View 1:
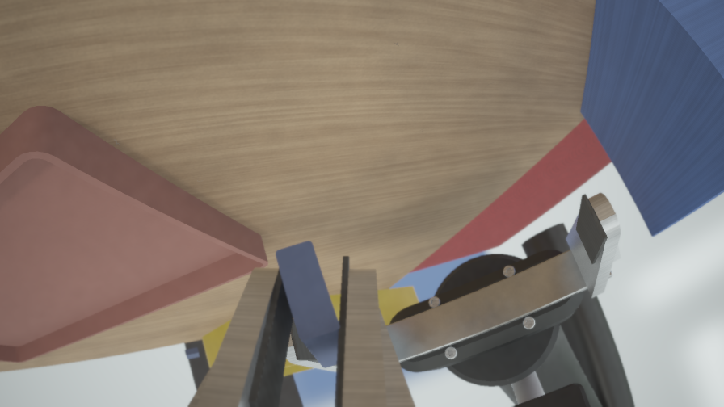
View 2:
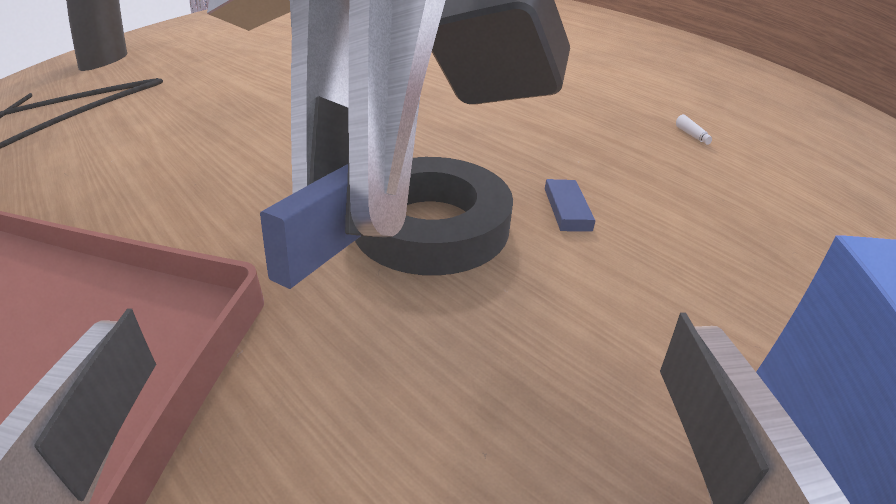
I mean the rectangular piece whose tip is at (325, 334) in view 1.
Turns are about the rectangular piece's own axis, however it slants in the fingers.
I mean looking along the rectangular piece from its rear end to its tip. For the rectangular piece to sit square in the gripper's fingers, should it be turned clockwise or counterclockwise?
clockwise

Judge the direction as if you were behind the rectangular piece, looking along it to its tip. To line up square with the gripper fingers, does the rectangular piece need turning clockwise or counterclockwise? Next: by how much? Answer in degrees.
19° clockwise
